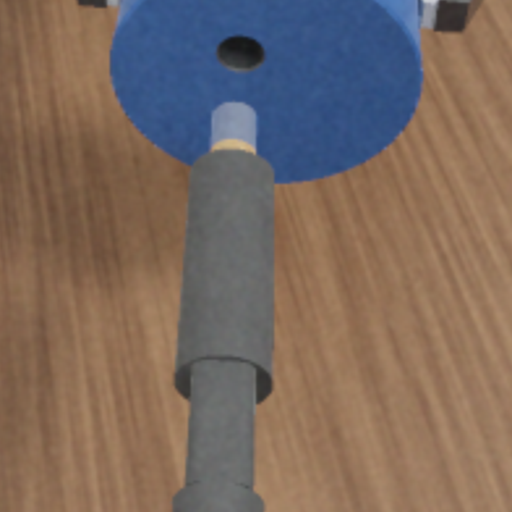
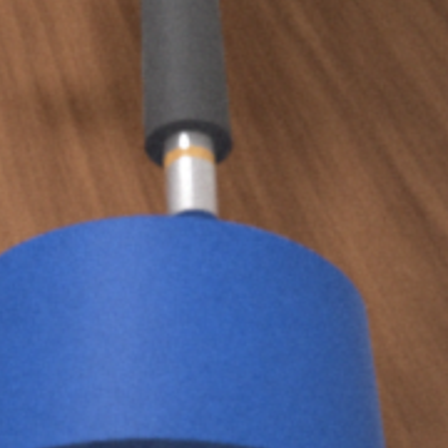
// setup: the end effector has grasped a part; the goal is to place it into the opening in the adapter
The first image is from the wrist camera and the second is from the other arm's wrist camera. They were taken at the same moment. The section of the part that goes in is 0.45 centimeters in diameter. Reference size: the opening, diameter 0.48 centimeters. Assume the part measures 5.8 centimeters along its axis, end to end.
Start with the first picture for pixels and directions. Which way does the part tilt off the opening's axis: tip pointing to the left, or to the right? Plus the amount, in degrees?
left, 2°

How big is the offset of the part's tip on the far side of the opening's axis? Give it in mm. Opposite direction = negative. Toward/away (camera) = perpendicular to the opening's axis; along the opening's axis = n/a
1.1

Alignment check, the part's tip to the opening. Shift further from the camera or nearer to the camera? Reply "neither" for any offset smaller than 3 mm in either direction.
neither
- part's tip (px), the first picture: (234, 116)
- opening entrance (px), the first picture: (240, 54)
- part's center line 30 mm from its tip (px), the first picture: (223, 388)
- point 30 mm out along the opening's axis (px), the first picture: (217, 295)
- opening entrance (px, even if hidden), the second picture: (194, 302)
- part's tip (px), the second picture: (193, 222)
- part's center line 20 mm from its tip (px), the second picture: (182, 45)
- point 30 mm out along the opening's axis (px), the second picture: (189, 22)
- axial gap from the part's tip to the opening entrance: 8.0 mm
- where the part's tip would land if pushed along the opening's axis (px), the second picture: (194, 309)
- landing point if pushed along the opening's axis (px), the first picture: (239, 61)

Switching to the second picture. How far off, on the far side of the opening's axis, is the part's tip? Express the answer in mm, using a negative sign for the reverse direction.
1.1

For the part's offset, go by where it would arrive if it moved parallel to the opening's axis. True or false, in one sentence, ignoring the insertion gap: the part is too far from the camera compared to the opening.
True, it is too far from the camera.
